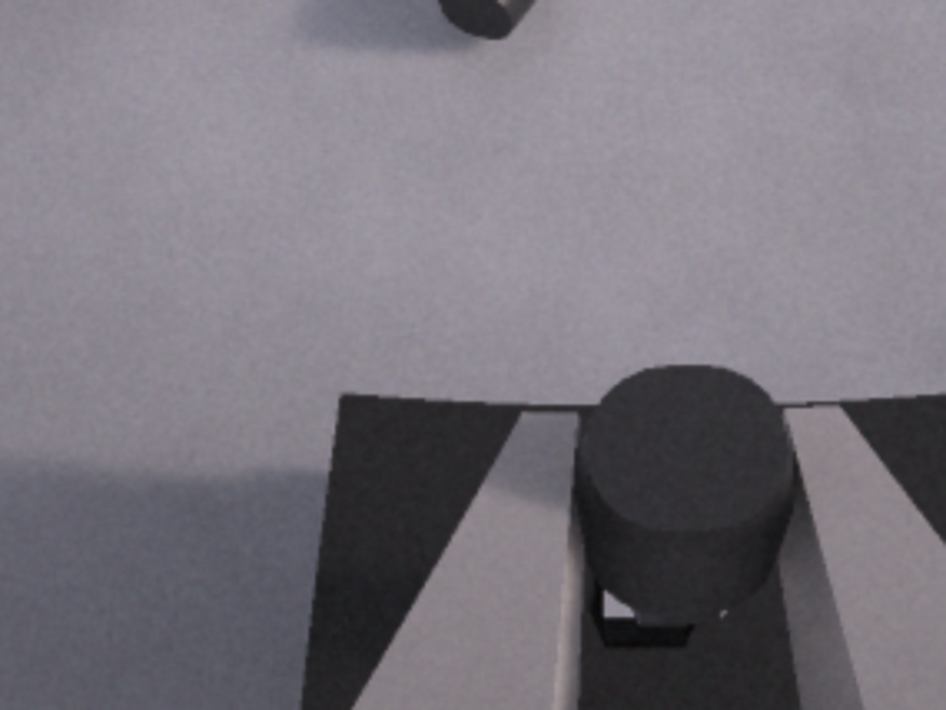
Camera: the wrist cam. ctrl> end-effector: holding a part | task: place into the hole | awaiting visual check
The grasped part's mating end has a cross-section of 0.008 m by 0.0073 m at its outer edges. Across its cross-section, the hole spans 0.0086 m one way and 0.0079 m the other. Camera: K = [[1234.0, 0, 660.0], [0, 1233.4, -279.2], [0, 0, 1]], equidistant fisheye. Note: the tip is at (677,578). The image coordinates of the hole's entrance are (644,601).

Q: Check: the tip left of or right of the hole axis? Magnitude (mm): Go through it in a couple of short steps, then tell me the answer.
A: Tip at (677,578), hole at (644,601)
Gap along the axis ≈ 8.9 mm
Pushed straight in, it lands at (675,604)
Its miss has a component of 30.4 px right
Scale that way ≈ 13.06 px/mm
Offset = 30.4 / 13.06 = 2.3 mm
Answer: 2.3 mm right
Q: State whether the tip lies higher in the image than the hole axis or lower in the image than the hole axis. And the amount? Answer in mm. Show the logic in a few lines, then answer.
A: Tip at (677,578), hole at (644,601)
Gap along the axis ≈ 8.9 mm
Pushed straight in, it lands at (675,604)
Its miss has a component of 2.5 px down in the image
Scale that way ≈ 11.67 px/mm
Offset = 2.5 / 11.67 = 0.2 mm
Answer: 0.2 mm lower
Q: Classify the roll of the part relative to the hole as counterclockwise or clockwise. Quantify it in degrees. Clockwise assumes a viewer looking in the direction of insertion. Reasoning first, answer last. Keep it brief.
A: Across its tip, its midline runs from (621,579) to (734,576)
Matched to the hole, that would run from (621,578) to (734,577)
So it's rolled about 1° counterclockwise
Answer: 1 deg counterclockwise
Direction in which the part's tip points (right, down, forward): [0.00, 0.81, 0.59]
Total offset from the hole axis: 2.3 mm
